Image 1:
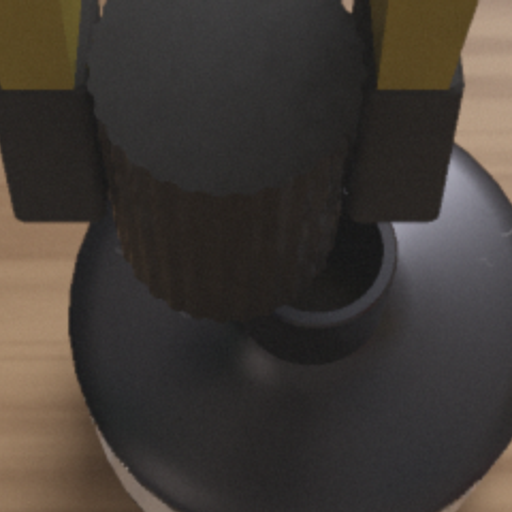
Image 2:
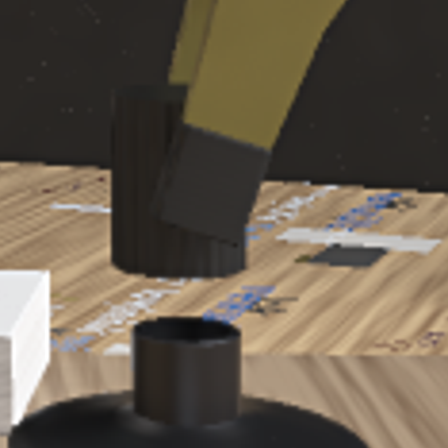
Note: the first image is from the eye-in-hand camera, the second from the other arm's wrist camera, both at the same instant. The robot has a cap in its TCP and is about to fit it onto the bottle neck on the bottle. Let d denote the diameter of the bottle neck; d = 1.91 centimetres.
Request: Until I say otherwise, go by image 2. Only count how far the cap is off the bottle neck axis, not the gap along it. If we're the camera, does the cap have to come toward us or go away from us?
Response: toward us
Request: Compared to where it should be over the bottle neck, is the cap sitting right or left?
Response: left
